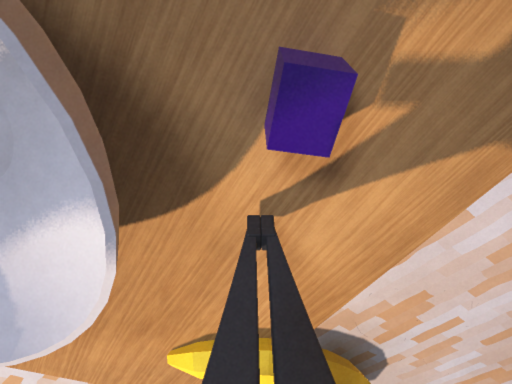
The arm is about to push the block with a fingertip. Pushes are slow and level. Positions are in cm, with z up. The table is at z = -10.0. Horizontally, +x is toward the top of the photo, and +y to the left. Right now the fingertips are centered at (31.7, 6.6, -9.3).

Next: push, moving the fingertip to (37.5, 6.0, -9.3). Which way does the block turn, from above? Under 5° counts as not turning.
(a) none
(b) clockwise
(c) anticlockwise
b

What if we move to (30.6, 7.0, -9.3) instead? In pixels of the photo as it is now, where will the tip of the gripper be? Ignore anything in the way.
(250, 238)

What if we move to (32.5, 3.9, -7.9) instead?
(319, 231)
